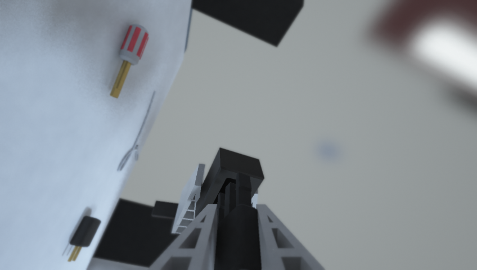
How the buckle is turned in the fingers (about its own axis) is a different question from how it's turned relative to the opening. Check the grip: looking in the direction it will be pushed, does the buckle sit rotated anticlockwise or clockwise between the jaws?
It sits rotated clockwise between the jaws.
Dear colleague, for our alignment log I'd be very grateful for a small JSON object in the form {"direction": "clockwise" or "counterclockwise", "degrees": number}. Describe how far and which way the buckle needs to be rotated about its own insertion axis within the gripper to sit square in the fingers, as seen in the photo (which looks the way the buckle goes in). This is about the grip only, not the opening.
{"direction": "counterclockwise", "degrees": 30}
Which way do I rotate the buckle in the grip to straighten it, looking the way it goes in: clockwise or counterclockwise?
counterclockwise
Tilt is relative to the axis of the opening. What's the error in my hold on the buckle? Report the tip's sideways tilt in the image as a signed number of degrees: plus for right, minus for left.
5°
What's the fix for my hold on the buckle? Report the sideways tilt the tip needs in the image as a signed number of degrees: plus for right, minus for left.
-5°
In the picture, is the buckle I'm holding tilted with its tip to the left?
No
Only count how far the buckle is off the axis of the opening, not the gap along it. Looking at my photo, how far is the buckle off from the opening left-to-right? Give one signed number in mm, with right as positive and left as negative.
+4.9 mm
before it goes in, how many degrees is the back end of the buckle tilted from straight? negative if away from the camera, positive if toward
-10°
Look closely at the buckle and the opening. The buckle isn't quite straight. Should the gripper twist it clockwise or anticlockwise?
anticlockwise
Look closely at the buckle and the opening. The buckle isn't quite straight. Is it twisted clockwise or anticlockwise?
clockwise
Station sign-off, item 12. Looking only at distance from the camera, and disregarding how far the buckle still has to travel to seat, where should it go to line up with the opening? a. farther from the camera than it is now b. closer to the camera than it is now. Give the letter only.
a
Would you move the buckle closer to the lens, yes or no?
No
